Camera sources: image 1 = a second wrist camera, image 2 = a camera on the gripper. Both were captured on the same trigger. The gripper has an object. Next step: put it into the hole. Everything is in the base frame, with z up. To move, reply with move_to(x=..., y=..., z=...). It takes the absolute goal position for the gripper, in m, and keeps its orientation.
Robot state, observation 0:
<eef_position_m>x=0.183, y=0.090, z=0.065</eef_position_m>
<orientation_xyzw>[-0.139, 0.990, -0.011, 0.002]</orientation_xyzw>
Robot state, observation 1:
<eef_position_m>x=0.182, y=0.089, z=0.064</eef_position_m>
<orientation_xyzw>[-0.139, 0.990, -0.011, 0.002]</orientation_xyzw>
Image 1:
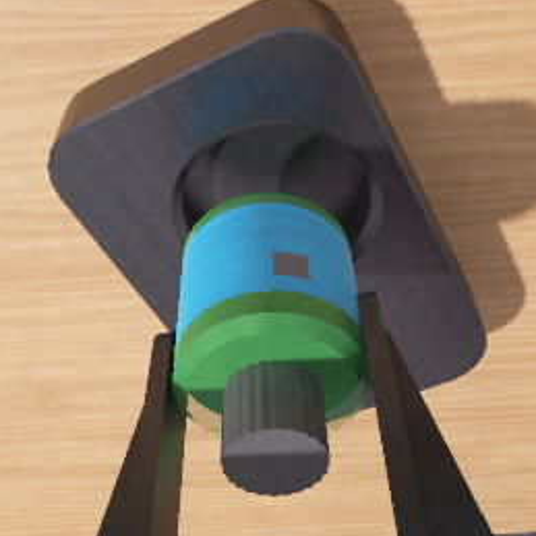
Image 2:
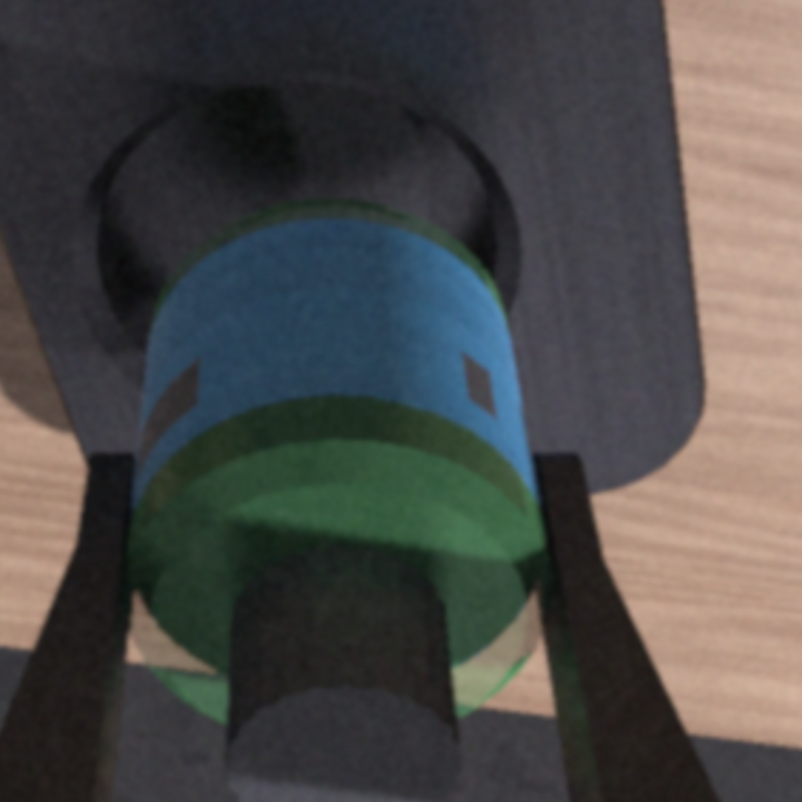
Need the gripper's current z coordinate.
0.064
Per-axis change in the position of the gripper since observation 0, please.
x=-0.001, y=-0.001, z=-0.001
